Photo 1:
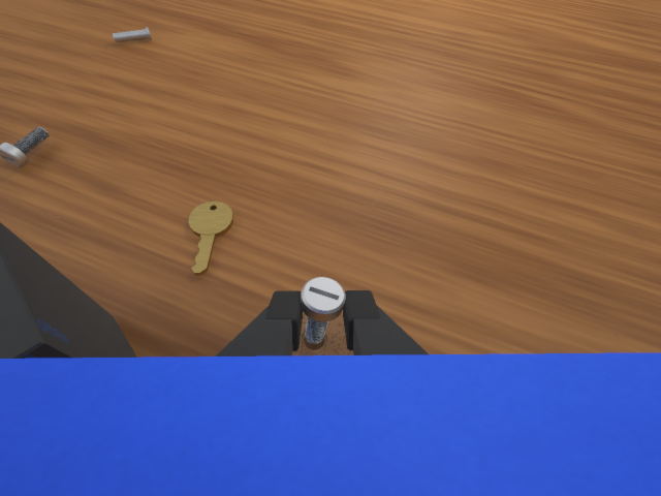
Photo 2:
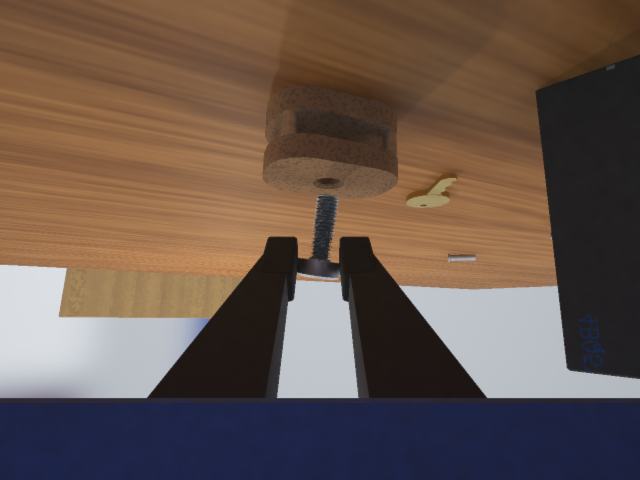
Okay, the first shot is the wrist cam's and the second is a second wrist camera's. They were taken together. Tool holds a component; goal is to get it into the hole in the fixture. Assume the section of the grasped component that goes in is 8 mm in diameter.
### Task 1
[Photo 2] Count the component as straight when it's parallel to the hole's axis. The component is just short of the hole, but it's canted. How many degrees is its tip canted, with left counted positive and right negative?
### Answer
-7°

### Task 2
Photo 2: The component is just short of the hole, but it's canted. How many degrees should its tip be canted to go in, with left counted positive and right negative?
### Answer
+7°

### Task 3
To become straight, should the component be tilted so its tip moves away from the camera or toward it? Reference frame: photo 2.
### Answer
It should be tilted so its tip moves away from the camera.

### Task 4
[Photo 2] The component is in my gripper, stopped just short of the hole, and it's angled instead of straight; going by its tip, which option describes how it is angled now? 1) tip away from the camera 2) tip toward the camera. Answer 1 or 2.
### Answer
2
